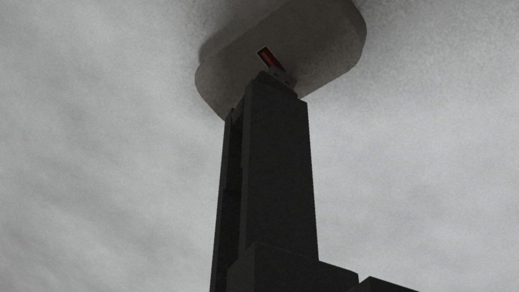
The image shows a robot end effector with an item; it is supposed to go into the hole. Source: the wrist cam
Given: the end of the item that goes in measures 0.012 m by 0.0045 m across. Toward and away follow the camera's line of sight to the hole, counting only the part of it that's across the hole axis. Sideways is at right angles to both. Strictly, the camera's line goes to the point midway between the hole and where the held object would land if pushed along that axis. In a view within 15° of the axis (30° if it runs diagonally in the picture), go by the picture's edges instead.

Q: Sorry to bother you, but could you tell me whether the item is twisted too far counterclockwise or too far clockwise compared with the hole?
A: Counterclockwise
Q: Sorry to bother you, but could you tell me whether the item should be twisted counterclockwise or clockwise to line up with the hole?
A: Clockwise
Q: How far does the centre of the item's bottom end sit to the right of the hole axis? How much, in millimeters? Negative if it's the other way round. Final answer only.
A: 6.4
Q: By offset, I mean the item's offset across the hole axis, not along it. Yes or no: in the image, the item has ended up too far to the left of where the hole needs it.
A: No
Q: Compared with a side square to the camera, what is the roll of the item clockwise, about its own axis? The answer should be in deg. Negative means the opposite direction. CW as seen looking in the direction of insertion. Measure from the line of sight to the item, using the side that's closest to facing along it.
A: 6
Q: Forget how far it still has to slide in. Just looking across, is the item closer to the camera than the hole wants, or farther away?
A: farther away
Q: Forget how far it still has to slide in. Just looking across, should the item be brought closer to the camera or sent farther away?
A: closer
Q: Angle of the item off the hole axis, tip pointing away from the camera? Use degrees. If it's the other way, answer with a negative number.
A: 3
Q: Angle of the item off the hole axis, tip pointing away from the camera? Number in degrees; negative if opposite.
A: 3
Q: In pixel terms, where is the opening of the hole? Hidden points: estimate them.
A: (271, 62)
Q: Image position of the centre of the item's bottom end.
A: (282, 76)
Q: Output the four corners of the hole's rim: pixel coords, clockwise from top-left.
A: (256, 52), (266, 45), (286, 71), (276, 77)
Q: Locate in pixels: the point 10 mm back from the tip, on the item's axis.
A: (275, 88)
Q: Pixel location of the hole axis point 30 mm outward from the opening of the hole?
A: (247, 102)
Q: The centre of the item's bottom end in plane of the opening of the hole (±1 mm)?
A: yes
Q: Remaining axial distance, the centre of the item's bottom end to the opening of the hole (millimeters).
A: 0.4 mm
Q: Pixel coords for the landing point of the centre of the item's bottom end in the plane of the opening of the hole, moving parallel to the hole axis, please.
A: (282, 76)
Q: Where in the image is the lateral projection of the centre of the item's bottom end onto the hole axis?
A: (271, 62)
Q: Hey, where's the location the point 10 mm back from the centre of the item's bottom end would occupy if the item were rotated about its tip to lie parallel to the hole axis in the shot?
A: (275, 89)
